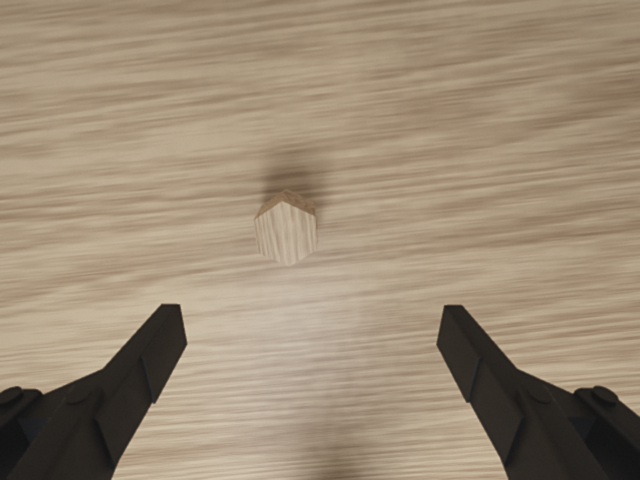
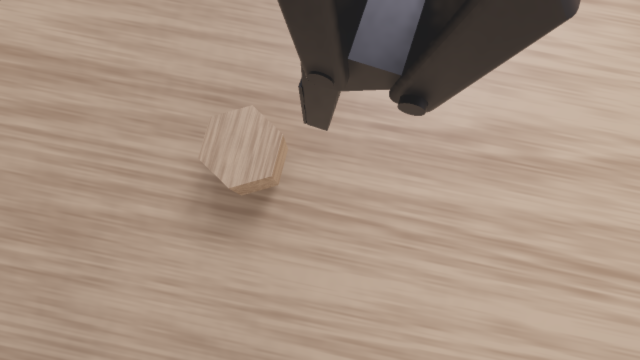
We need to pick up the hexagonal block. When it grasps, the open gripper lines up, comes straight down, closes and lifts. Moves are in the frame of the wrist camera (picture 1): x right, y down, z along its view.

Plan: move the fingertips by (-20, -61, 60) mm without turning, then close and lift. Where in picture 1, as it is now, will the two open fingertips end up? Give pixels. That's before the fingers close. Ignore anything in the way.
(196, 181) and (361, 183)

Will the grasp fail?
Yes

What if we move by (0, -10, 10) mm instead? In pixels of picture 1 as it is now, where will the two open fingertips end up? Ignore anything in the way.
(195, 290) and (429, 291)

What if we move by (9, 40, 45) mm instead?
(242, 382) and (423, 382)
